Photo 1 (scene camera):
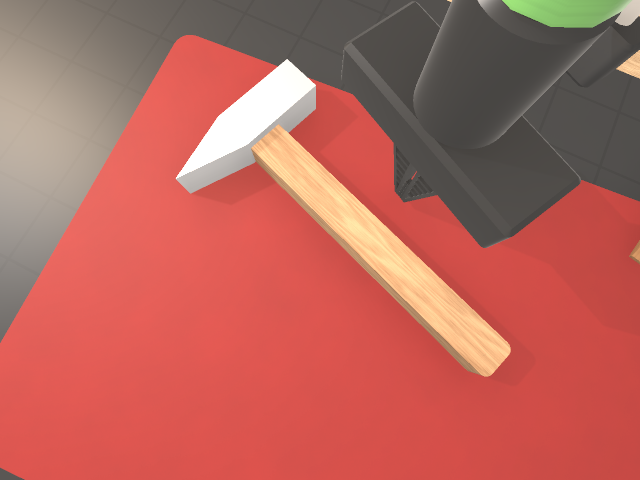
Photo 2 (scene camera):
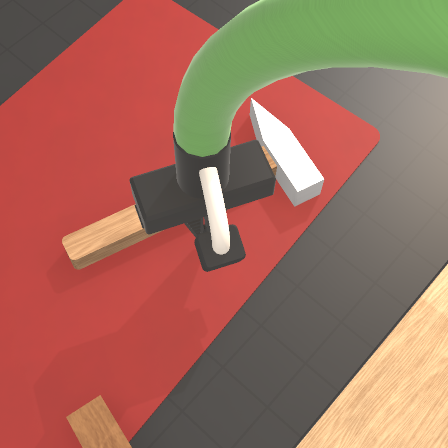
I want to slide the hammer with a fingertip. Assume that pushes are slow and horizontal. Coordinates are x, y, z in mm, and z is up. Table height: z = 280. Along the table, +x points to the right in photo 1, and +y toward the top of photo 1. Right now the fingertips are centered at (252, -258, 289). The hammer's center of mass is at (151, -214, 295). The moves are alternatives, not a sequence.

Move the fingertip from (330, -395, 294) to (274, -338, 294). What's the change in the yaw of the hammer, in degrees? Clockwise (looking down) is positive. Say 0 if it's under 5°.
0

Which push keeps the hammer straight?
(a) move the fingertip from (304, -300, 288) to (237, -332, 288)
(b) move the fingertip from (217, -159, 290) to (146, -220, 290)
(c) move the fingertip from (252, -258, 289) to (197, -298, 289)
(b)

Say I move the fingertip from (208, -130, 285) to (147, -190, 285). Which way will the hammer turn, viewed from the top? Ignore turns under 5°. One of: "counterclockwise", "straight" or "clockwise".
counterclockwise

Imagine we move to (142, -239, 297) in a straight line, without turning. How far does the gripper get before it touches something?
About 46 mm

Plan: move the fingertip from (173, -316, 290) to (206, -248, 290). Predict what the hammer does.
It slides, and turns counterclockwise by about 25° (seen from above).

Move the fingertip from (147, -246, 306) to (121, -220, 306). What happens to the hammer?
It slides, and turns clockwise by about 20° (seen from above).
